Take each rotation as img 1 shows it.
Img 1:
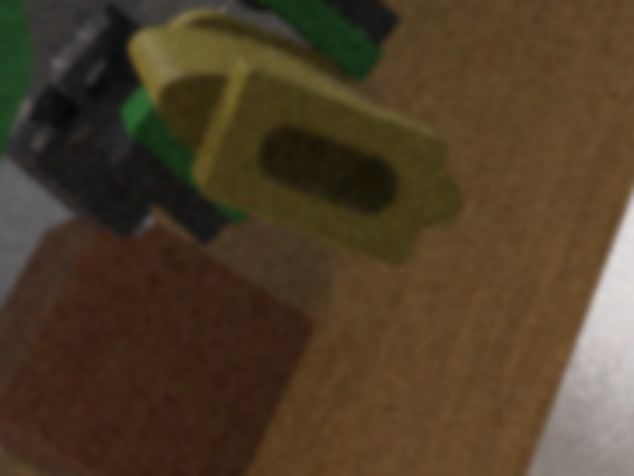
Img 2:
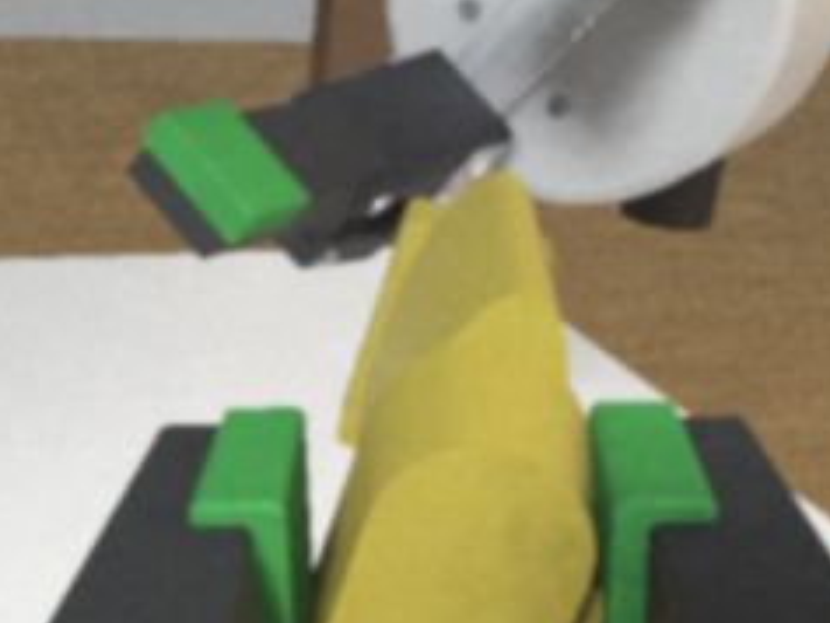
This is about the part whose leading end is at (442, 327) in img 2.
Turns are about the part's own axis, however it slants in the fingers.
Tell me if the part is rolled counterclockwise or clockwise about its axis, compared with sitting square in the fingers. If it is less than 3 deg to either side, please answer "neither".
counterclockwise
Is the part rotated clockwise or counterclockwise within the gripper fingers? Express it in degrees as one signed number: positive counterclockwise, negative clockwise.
19.6
